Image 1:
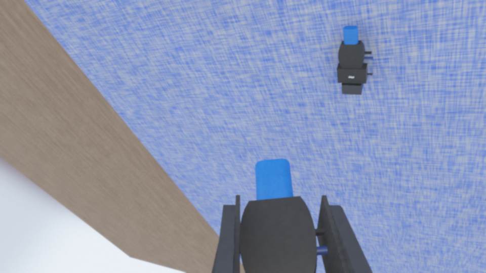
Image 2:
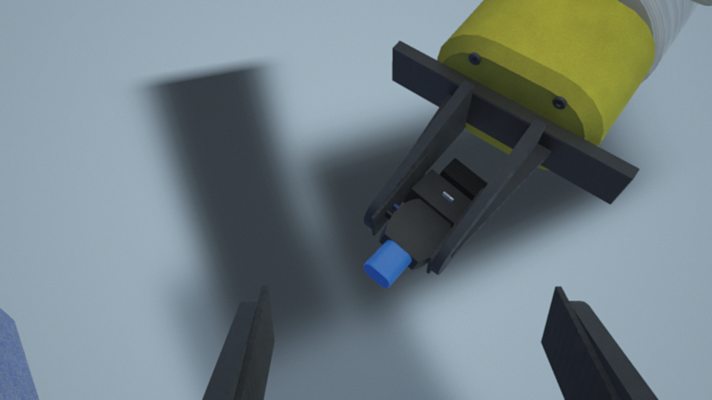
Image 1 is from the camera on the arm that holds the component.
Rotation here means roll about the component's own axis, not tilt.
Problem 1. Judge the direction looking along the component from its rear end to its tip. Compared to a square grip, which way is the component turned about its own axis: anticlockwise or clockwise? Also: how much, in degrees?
anticlockwise, 10°
